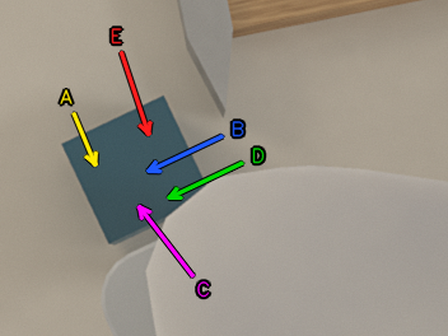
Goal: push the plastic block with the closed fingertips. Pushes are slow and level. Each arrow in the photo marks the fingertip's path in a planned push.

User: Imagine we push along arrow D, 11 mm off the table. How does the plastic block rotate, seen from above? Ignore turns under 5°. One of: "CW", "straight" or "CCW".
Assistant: CW
